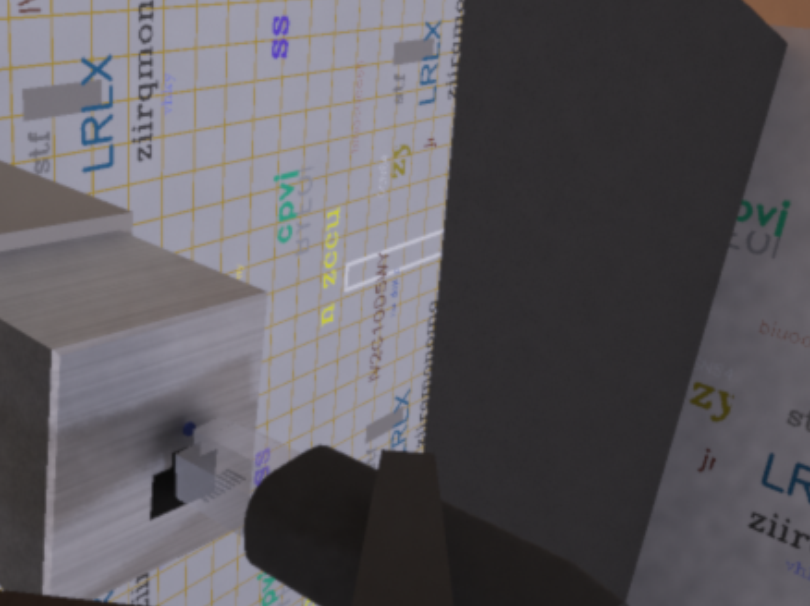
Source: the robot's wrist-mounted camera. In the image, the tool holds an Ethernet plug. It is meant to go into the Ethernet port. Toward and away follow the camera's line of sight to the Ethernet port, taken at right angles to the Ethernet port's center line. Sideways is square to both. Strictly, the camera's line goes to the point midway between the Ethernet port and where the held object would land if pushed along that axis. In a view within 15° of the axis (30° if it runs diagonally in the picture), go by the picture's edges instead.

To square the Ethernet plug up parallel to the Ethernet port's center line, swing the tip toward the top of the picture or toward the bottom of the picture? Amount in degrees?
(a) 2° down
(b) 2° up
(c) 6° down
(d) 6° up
b
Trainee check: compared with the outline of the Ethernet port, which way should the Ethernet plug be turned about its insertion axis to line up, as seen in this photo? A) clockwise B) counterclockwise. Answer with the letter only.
A
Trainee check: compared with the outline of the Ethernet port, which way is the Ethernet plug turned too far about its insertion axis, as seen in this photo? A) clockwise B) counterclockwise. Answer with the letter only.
B
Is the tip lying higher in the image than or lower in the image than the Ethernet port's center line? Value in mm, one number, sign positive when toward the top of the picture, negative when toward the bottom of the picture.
+4
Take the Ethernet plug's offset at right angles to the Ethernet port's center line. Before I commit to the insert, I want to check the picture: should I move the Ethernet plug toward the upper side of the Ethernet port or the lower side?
Move it toward the lower side in the picture.
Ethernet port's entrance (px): (184, 483)
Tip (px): (206, 457)
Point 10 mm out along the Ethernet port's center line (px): (234, 516)
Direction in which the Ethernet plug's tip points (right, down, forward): [-0.72, -0.18, 0.66]
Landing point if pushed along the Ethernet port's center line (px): (193, 449)
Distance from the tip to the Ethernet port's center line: 5 mm
